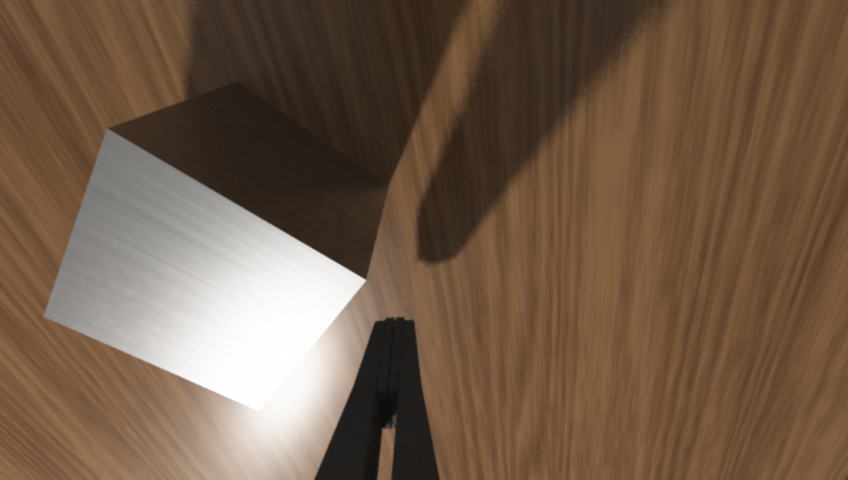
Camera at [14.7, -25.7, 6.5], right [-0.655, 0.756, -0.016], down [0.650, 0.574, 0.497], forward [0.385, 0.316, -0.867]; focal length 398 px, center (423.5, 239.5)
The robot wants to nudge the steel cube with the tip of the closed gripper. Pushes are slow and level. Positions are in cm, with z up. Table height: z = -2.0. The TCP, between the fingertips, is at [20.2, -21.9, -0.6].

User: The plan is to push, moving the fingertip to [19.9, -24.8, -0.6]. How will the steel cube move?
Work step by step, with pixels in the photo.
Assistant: The push goes from [397, 336] to [296, 258].
In the photo, it goes mostly left.
The center of mass is at [247, 239]. Projected to the push's height, it's at [255, 229].
The push's line passes through the center of mass.
Pushing left, through the center of mass, slides it with almost no turn.
Answer: It slides along with almost no turn.
